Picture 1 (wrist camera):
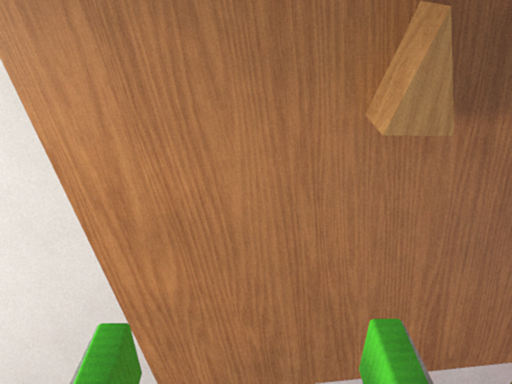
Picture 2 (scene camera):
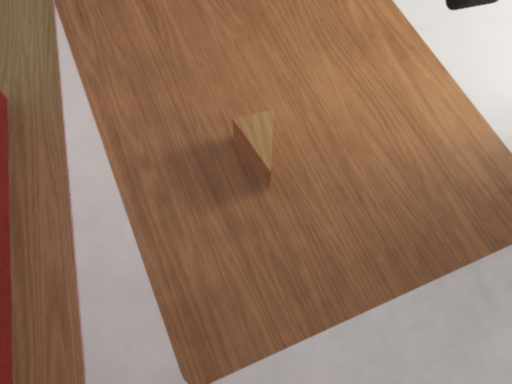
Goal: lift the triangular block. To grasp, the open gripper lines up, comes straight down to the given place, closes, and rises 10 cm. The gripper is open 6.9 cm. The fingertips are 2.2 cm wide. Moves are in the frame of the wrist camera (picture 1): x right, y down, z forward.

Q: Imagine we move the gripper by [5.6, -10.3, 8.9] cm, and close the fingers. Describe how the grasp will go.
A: A finger hits the triangular block on the way in.

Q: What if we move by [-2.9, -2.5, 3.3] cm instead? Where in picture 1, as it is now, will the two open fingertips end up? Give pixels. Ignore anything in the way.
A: [91, 248] and [267, 246]

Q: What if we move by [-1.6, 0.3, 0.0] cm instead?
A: [83, 358] and [310, 354]

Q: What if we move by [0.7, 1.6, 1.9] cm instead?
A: [175, 372] and [368, 369]

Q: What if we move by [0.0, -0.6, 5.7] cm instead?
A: [177, 283] and [327, 281]

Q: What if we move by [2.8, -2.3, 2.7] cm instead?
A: [233, 256] and [415, 254]

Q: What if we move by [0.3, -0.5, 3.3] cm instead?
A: [171, 300] and [346, 297]

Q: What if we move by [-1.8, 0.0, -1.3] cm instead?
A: [55, 372] and [313, 367]

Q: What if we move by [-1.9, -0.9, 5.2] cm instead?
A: [131, 279] and [286, 277]
